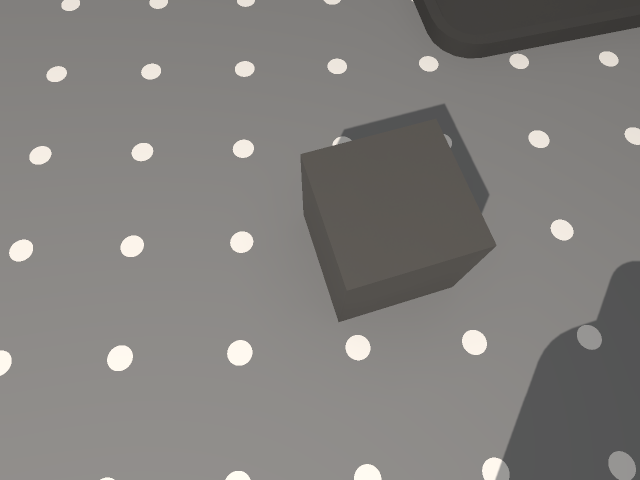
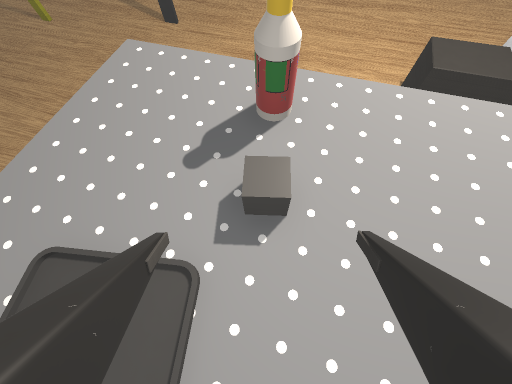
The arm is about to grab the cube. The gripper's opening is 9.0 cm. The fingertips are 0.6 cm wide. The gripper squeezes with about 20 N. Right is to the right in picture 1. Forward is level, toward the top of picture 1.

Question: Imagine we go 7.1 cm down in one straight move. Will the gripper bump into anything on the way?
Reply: No.
